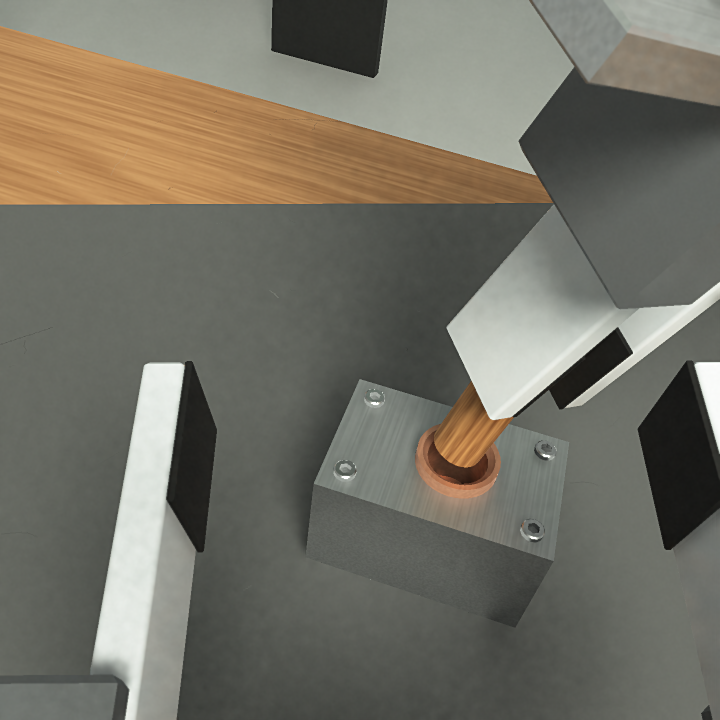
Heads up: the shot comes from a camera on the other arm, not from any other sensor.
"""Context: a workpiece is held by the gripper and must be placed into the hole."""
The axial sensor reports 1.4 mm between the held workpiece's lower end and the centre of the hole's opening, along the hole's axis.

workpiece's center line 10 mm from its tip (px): (475, 421)
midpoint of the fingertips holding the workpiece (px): (514, 367)
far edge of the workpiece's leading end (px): (460, 432)
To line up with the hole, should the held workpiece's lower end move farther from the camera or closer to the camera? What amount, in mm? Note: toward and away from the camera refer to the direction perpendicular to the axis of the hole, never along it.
0.5 mm closer
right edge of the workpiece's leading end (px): (475, 458)
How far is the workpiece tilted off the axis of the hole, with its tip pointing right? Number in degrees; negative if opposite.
-13.5
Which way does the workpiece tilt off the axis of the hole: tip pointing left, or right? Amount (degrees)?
13.5 degrees left
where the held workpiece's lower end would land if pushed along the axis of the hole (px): (454, 451)
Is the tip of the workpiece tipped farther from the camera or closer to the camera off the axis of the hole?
closer
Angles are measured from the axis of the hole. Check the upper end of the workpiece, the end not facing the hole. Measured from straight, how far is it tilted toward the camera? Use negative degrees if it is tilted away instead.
-5.1°
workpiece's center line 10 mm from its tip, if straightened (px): (465, 419)
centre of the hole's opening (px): (459, 454)
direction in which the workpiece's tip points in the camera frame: [-0.36, 0.66, 0.66]
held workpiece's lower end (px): (456, 447)
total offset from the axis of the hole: 1.3 mm
